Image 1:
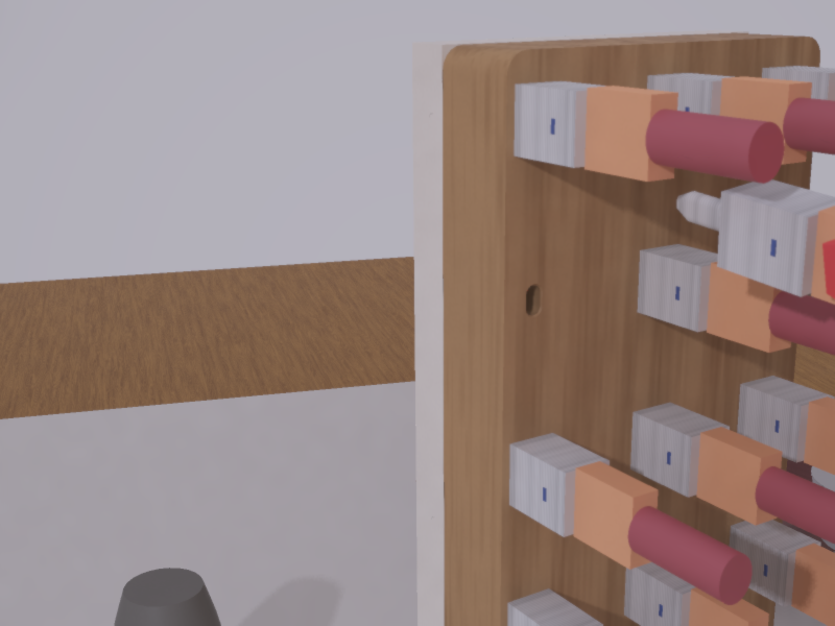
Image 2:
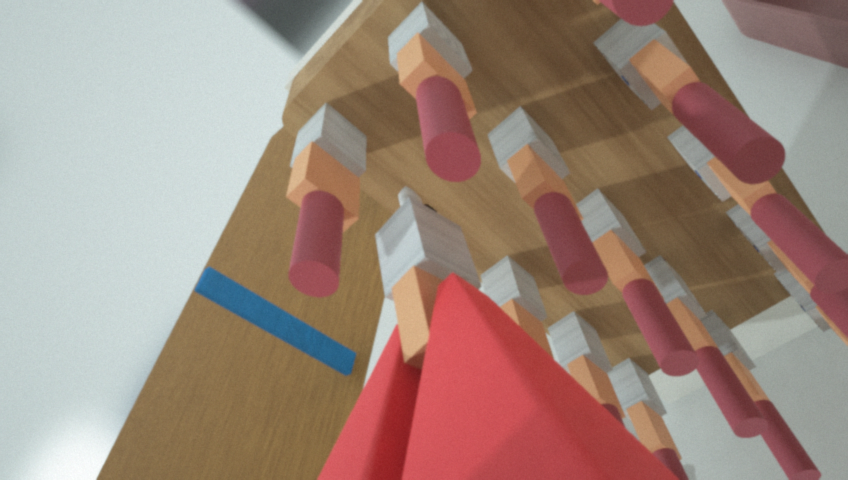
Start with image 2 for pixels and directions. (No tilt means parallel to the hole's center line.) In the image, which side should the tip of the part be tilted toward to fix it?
Right
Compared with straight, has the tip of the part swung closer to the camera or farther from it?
closer
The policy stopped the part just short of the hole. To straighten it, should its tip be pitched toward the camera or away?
Its tip should be pitched away from the camera.
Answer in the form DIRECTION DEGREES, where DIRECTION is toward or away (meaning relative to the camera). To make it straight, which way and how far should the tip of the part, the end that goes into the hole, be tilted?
away 2.6
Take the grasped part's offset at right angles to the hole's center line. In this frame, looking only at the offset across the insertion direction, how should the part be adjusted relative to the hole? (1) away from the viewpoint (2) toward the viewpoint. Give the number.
1
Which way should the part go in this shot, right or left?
It should go right.
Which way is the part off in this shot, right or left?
It's off to the left.
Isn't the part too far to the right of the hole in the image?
No
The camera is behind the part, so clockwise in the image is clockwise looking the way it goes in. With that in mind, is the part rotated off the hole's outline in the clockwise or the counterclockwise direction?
It's rotated off in the counterclockwise direction.
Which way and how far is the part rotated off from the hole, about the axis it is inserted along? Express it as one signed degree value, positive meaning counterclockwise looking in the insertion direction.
+6.4°
